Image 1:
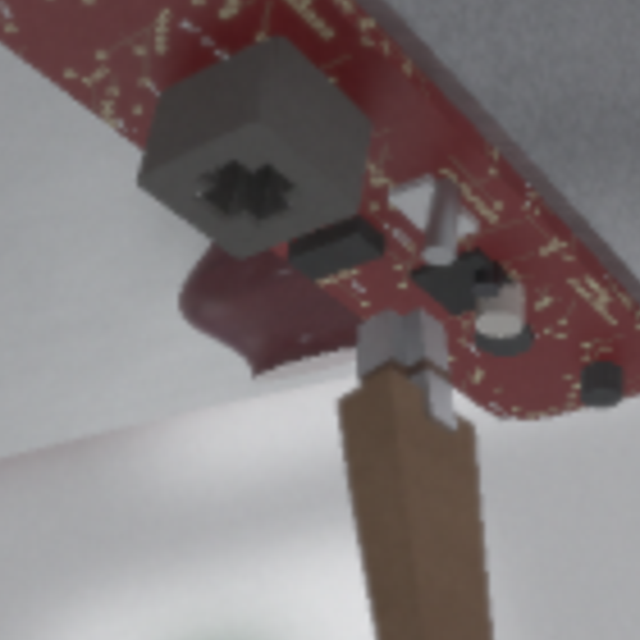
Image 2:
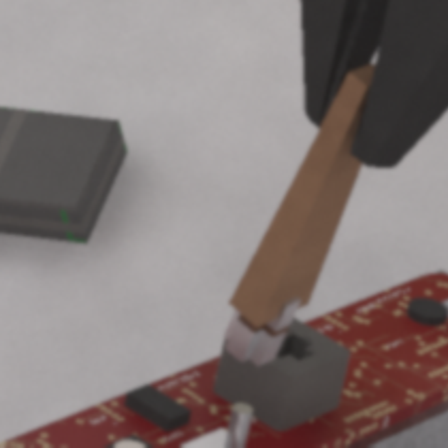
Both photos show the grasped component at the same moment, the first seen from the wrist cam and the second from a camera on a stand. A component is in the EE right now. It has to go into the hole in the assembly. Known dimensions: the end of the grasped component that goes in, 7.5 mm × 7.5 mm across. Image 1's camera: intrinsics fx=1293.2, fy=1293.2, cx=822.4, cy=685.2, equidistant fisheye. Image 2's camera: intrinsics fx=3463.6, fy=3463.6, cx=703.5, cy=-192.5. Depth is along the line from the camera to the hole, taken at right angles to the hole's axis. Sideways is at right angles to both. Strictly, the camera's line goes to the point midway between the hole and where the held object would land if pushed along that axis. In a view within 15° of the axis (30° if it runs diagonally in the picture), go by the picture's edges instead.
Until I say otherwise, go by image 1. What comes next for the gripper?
Tilt the component's rear end 8.4 degrees left and 8.7 degrees away from the camera, pivoting on its tip. Roll it 3.0 degrees clockwise, as seen from its rear end. Move the component 15 mm left and 9 mm toward the camera. Then push it straight in.

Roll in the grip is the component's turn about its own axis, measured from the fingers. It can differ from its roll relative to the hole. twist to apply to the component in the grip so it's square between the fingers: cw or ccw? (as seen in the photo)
cw

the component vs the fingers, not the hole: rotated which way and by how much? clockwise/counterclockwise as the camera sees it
counterclockwise, 22.3°
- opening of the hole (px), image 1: [247, 195]
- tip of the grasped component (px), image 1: [398, 333]
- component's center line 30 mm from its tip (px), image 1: [434, 635]
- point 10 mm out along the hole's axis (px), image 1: [228, 293]
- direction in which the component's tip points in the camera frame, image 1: [-0.24, -0.91, 0.33]
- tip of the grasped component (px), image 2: [248, 348]
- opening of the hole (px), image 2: [287, 343]
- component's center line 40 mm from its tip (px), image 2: [344, 136]
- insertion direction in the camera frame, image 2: [-0.23, 0.92, 0.31]
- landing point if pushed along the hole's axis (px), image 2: [239, 388]
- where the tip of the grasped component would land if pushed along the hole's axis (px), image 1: [405, 270]
